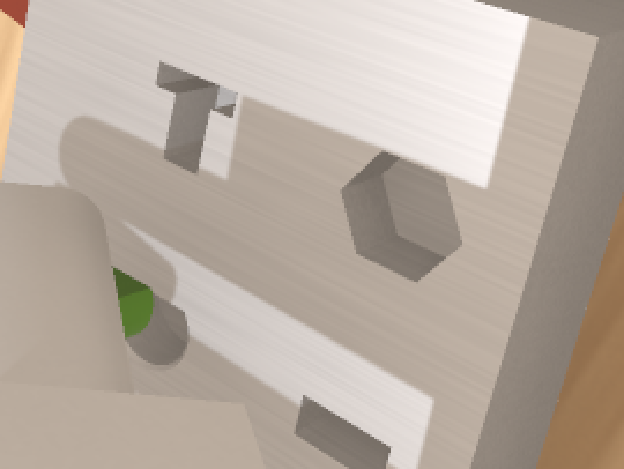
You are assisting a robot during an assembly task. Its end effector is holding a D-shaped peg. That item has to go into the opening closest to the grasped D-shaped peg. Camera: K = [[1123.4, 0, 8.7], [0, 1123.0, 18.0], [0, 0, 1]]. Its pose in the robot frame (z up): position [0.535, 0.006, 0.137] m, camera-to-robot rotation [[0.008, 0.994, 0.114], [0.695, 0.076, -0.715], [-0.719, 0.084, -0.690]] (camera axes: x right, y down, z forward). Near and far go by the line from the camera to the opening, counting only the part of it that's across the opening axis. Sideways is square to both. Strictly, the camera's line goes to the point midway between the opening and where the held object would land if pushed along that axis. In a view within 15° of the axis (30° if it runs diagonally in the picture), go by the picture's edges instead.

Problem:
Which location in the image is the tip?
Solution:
(121, 294)
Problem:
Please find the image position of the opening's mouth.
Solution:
(148, 321)
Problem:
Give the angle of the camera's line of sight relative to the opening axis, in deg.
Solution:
44
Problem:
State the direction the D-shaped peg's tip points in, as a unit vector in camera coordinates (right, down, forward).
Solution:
[0.71, -0.02, 0.71]
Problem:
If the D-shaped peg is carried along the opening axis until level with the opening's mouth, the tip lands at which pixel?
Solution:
(156, 280)
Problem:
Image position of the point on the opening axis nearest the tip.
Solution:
(113, 336)
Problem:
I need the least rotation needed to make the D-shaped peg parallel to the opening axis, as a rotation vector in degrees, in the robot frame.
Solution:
[1, 4, 0]
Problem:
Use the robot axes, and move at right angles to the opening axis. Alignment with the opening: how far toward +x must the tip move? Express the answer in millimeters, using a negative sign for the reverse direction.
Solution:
+6.0
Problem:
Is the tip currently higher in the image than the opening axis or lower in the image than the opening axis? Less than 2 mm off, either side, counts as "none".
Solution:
Higher
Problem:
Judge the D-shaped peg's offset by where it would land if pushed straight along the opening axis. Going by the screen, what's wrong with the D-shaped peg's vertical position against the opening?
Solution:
It's high
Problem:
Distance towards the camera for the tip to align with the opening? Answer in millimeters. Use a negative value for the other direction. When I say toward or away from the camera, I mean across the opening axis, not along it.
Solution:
-4.2
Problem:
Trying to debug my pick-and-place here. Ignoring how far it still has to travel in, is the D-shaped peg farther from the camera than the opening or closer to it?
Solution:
Closer
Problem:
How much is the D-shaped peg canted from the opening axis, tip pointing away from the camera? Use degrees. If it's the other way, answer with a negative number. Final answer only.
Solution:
+2
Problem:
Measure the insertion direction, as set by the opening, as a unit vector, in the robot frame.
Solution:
[0.00, 0.00, -1.00]
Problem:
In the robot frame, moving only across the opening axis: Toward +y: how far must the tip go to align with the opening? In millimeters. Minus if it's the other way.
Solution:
-1.3
